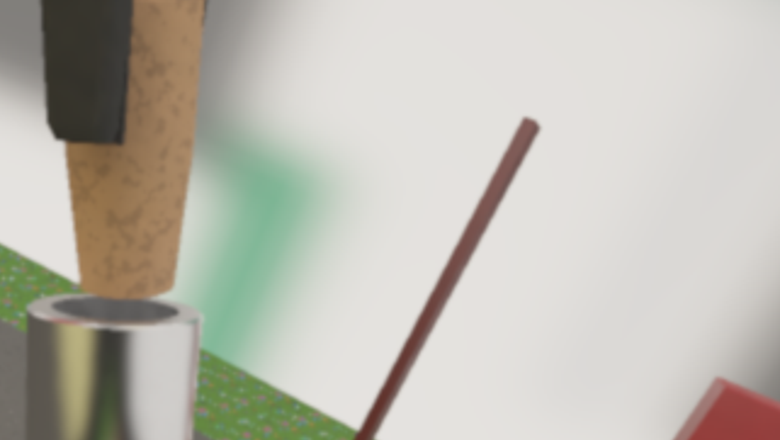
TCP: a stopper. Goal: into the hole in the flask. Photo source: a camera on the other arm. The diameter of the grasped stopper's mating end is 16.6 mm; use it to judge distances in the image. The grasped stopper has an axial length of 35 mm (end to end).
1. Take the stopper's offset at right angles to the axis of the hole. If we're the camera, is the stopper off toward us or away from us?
away from us
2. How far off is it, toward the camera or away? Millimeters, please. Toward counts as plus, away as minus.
-4.4 mm
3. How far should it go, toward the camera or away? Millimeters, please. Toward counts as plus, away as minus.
+4.4 mm
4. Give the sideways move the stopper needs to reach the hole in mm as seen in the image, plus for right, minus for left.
-1.5 mm
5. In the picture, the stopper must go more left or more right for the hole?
More left
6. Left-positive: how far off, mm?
-1.5 mm
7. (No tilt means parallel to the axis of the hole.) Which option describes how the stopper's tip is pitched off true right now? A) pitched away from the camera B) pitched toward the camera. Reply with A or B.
A
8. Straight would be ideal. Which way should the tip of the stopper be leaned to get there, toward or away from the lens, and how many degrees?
Toward the lens, 8°
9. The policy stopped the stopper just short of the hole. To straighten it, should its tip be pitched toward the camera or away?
Its tip should be pitched toward the camera.
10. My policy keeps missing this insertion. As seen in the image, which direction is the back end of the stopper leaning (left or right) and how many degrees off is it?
Left, 3 degrees
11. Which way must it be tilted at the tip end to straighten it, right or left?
left
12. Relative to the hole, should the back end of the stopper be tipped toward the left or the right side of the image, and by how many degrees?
Toward the right side, 3 degrees
